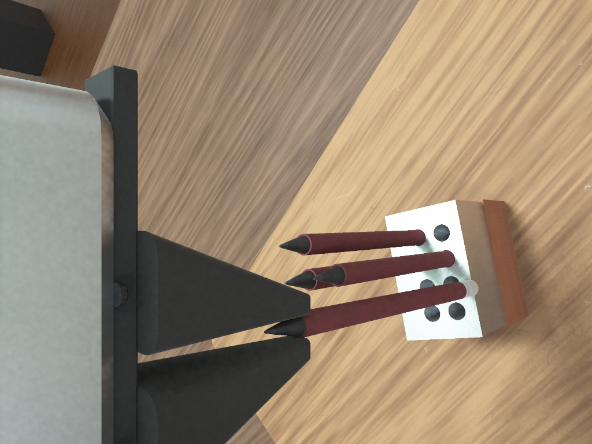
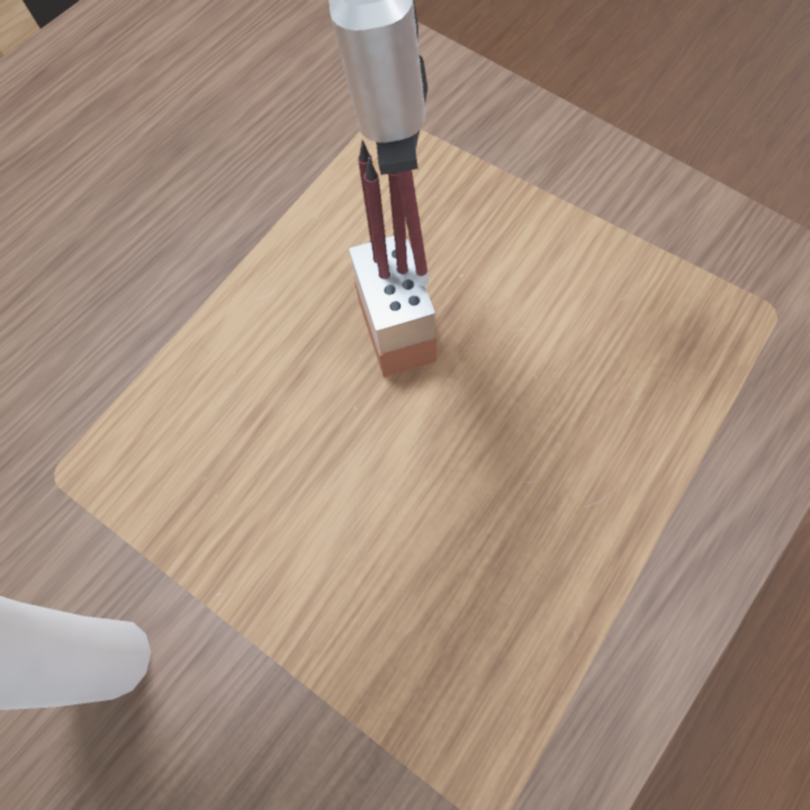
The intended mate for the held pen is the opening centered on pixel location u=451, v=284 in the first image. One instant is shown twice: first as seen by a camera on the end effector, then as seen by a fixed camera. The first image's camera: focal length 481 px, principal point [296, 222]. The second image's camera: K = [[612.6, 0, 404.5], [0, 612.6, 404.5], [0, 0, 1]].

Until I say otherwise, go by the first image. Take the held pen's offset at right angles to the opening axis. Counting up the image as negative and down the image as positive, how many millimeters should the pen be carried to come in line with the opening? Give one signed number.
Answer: -3.9 mm
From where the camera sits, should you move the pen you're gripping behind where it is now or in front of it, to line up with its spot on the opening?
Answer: Behind
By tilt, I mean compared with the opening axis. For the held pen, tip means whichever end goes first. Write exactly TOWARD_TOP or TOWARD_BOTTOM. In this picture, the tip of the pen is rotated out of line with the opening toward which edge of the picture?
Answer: TOWARD_BOTTOM
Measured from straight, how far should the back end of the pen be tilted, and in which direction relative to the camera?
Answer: 4°, toward the camera
